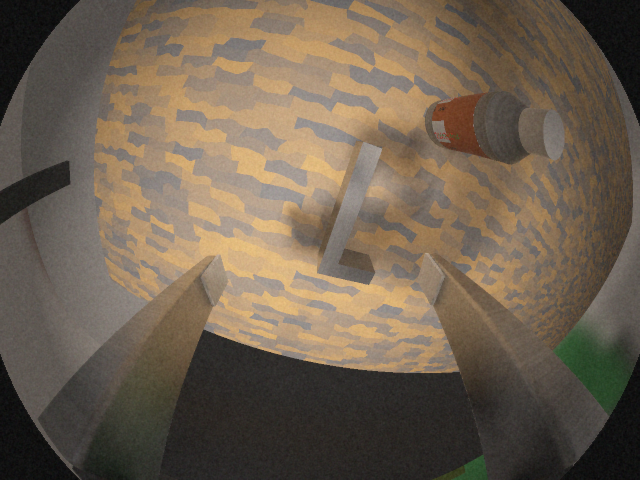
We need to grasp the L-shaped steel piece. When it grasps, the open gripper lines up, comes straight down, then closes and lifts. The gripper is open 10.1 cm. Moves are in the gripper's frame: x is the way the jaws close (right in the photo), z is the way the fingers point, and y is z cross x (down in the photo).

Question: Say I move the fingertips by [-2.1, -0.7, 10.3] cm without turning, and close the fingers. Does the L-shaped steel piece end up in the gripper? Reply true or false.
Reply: false

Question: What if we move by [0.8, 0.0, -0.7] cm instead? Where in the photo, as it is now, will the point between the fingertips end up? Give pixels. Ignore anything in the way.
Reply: [340, 278]

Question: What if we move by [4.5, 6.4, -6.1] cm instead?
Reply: [406, 424]

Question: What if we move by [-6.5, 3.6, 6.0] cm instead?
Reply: [246, 261]

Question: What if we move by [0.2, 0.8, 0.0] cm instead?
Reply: [326, 282]
